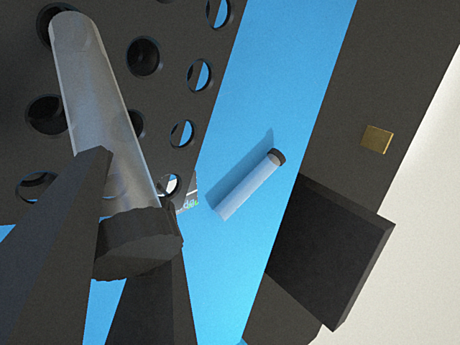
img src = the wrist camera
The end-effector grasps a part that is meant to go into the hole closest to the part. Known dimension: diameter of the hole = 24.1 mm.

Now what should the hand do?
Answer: Swing the part's rear end 26° up in the image, pivoting on its tip. Move the part 1 mm down in the image and 1 mm closer to the camera. Then push it straight in.
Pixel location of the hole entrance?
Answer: (65, 31)
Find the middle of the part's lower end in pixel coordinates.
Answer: (74, 33)
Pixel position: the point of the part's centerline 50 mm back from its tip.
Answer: (91, 94)
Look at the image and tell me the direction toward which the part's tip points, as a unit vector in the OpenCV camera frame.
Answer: [-0.41, -0.77, 0.49]
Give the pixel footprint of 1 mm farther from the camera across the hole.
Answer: 2.1
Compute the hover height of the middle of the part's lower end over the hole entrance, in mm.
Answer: 13 mm
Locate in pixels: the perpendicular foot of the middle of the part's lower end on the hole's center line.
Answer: (72, 34)
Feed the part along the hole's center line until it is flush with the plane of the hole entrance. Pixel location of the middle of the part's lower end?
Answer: (66, 30)
